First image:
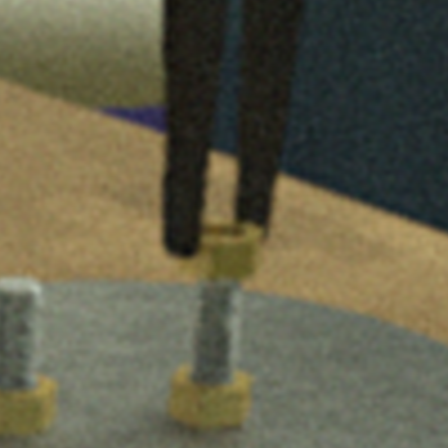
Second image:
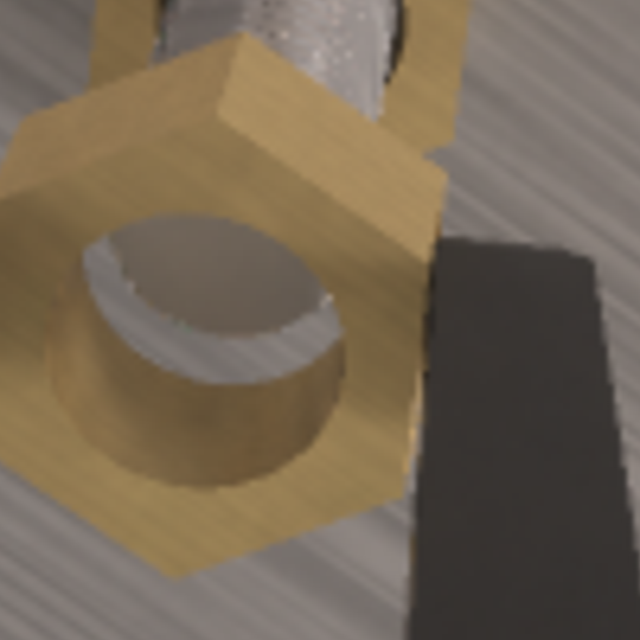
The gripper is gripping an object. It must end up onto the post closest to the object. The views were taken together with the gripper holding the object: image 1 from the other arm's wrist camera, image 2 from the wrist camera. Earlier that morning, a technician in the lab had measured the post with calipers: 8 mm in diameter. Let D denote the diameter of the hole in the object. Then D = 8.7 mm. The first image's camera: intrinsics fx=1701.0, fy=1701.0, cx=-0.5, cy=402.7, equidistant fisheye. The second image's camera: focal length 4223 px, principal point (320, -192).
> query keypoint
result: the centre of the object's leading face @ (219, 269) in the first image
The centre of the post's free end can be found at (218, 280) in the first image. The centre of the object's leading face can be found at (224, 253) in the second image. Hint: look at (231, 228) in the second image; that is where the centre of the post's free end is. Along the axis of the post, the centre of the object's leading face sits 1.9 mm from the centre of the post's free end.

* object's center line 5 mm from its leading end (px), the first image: (221, 241)
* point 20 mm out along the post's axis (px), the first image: (226, 164)
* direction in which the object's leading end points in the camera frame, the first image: [-0.01, 0.93, 0.36]
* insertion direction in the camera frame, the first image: [-0.03, 0.94, 0.35]
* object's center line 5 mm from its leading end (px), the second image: (202, 325)
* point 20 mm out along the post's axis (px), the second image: (156, 545)
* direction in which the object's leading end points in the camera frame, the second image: [0.11, -0.32, 0.94]
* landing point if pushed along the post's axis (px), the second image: (230, 228)
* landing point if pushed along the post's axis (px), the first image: (218, 280)
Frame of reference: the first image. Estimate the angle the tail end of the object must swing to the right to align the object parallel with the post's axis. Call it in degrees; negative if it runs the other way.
1.1
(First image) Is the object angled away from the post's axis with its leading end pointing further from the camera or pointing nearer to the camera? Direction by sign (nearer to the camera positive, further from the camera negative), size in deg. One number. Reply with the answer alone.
-1.2
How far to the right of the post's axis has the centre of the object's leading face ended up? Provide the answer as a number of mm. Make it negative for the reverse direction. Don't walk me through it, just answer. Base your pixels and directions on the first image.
0.0
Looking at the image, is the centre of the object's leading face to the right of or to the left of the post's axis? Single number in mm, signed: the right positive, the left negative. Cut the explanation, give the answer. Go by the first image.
0.0
